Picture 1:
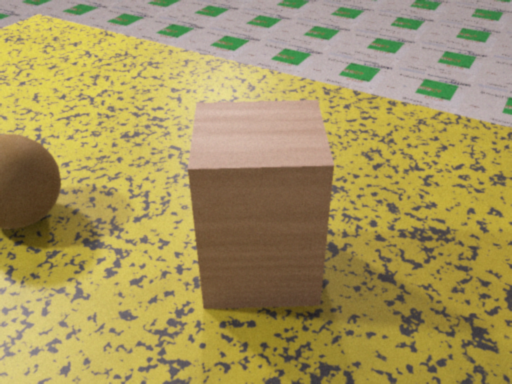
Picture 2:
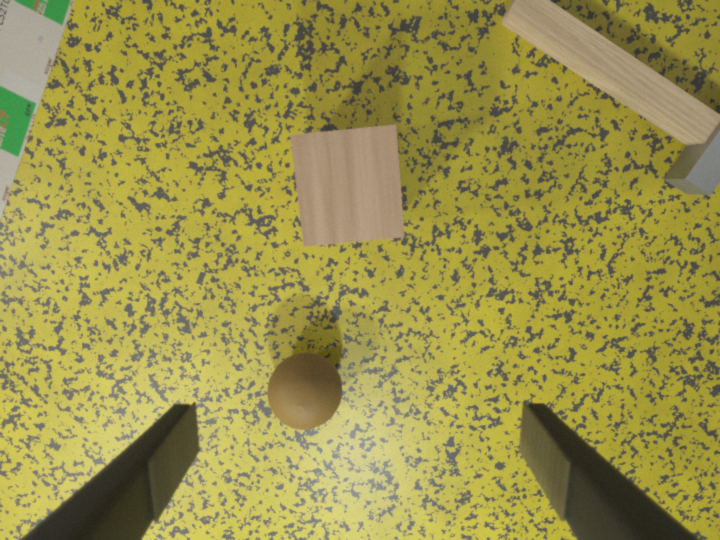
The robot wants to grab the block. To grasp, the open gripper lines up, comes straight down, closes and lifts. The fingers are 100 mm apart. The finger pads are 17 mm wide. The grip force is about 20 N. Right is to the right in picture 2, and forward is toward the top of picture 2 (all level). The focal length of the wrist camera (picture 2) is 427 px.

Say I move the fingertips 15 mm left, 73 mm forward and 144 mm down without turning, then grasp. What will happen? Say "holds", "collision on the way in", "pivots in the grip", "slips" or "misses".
holds
